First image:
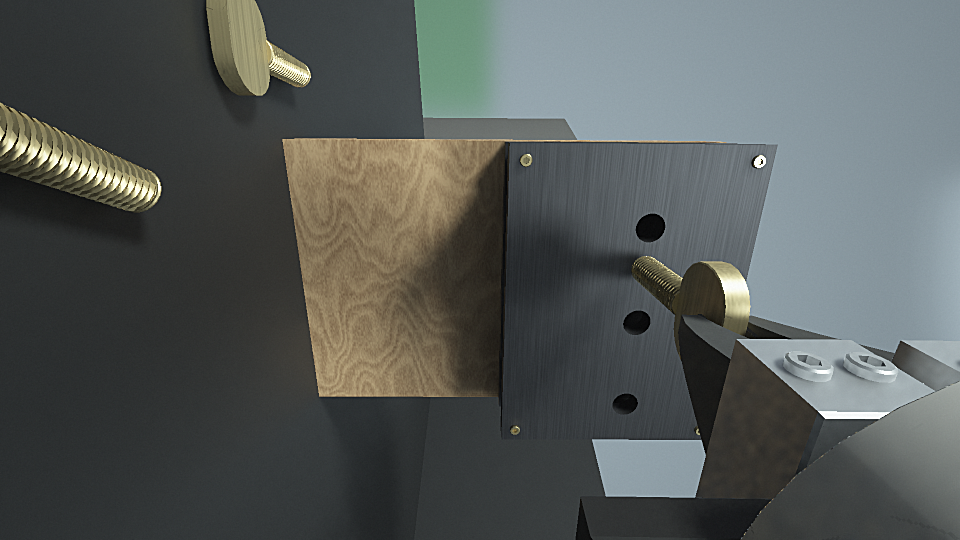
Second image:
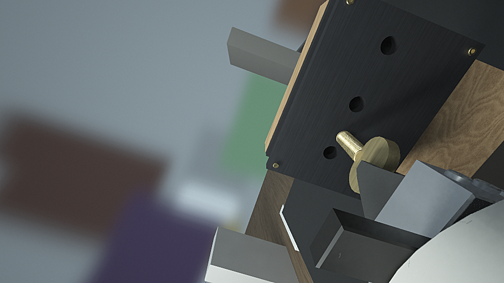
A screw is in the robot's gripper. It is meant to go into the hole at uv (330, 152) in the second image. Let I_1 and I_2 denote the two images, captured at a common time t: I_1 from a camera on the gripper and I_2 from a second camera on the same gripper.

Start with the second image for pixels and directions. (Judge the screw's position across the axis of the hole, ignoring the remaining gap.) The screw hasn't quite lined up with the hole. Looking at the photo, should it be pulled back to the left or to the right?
It should be pulled back to the left.
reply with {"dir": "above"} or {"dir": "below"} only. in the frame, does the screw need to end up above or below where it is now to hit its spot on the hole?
{"dir": "below"}
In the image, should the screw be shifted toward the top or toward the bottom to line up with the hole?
Toward the bottom
